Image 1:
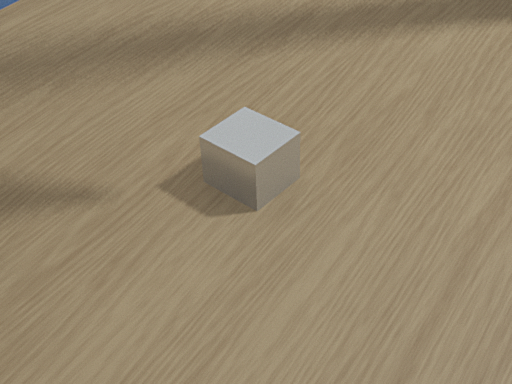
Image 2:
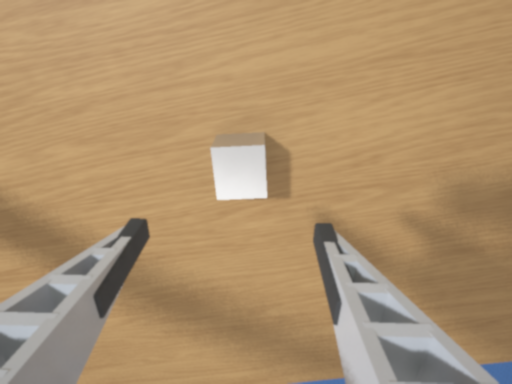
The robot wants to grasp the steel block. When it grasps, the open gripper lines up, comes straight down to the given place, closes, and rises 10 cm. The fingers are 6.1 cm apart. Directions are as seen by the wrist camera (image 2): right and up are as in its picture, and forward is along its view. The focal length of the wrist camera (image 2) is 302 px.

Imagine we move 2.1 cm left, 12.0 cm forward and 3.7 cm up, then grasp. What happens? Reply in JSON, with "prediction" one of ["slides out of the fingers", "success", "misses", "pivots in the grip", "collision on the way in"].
{"prediction": "collision on the way in"}
